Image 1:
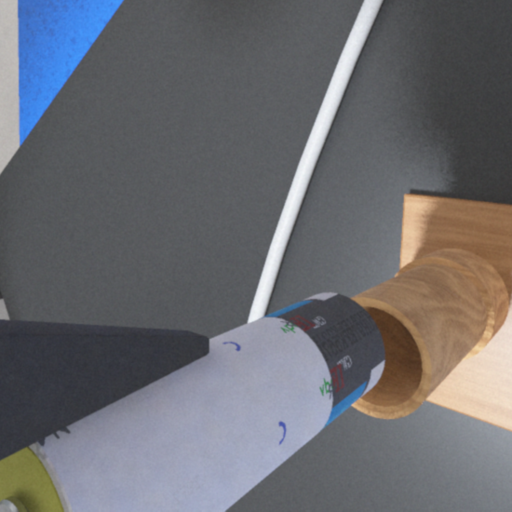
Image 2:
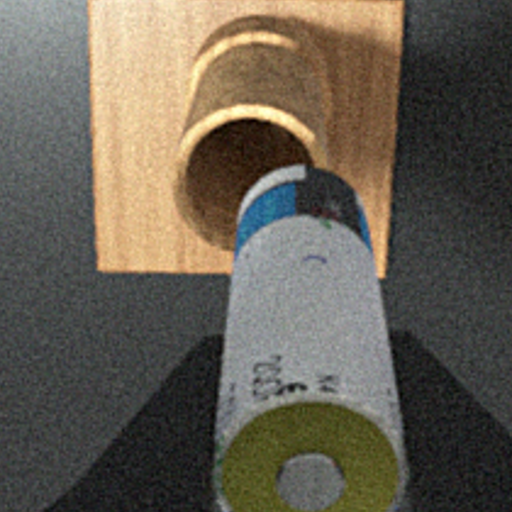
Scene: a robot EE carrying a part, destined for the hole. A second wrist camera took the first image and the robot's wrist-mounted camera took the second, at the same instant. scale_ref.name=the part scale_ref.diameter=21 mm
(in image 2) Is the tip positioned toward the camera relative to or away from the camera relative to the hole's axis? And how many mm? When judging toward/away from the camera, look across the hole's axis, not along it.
0 mm
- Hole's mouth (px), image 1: (371, 357)
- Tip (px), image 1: (337, 342)
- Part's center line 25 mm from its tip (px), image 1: (268, 384)
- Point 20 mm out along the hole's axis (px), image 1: (331, 386)
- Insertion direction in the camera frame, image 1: [0.64, 0.00, 0.77]
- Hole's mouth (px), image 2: (250, 182)
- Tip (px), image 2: (302, 226)
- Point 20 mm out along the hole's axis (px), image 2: (246, 224)
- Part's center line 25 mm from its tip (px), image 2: (304, 293)
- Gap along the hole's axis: 19 mm
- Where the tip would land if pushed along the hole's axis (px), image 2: (301, 185)
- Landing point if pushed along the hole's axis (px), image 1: (375, 320)
